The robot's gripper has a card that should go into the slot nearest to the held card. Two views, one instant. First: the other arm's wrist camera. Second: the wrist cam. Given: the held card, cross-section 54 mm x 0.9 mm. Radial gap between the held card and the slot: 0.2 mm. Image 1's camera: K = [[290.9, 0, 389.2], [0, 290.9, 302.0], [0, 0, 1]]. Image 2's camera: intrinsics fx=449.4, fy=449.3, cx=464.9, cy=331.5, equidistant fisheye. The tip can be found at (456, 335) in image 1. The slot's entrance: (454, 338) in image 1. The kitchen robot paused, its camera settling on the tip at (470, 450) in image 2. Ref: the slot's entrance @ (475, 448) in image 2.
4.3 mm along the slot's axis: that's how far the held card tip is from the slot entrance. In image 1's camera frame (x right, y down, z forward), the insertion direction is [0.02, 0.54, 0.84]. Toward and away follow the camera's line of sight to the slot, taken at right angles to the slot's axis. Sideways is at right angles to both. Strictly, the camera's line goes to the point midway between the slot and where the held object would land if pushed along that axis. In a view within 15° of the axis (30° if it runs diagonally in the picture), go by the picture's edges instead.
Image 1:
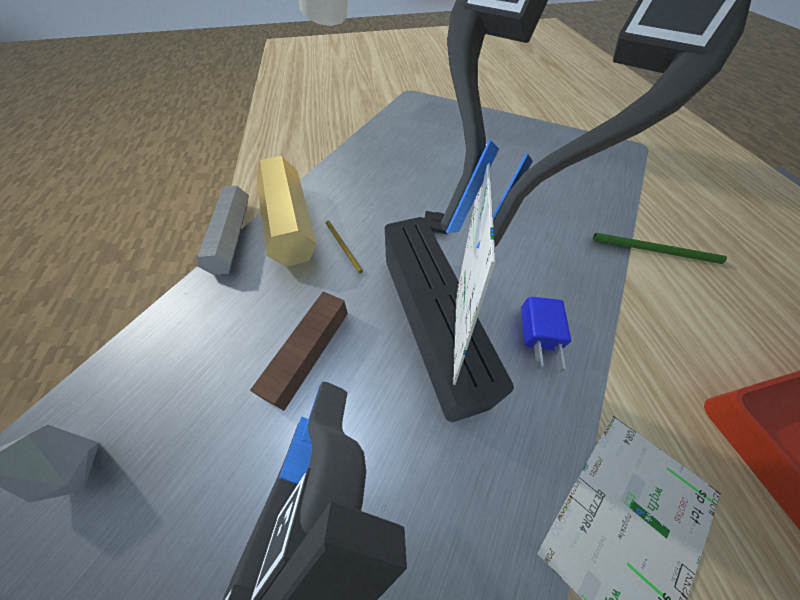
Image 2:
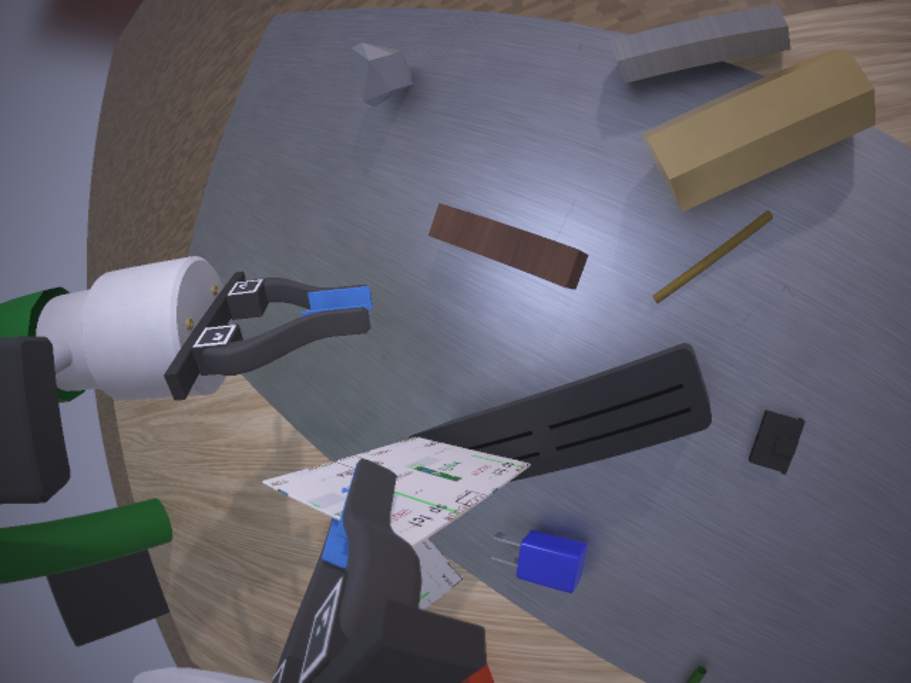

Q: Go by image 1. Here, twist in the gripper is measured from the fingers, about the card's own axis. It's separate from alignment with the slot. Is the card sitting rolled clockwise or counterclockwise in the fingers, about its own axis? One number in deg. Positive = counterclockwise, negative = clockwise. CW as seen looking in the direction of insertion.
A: 30

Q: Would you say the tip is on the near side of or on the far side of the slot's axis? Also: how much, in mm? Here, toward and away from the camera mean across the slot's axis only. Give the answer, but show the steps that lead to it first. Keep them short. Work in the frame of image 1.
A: Image 1: tip at (456, 335), slot at (454, 338)
Image 2: tip at (470, 450), slot at (475, 448)
Let g be the gap along the axis, d the offset away from image 1's camera, and s the offset to the right in image 1
s ≈ 0.1 mm
In image 1 it looks 1.9 mm out along the axis: 0.47 g + 0.89 d = 1.9
In image 2 it looks 2.4 mm out along the axis: 0.53 g - 0.5 d + 0.69 s = 2.4
Solving: g = 4.3 mm, d = -0.1 mm
So: near side, 0.1 mm

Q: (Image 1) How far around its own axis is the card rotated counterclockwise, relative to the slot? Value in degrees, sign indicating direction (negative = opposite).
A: -26

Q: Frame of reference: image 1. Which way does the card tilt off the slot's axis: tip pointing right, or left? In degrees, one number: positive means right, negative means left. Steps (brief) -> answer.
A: Tip at (456, 335)
50 mm back along its center line: (470, 273)
If it were straight, that would be at (478, 277)
The difference has a component of 9.0 px left
At about 2.66 px/mm, that's 9.0 / 2.66 = 3.4 mm
Its back end leans asin(3.4 / 50) = 4° that way, so its tip points right
So: 4
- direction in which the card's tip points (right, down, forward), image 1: [0.07, 0.57, 0.82]
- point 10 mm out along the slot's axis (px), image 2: (464, 454)
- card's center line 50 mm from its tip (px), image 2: (402, 481)
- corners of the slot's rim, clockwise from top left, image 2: (427, 458), (529, 431), (530, 435), (428, 461)
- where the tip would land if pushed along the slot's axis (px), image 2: (475, 448)
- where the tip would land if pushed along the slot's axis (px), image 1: (454, 338)
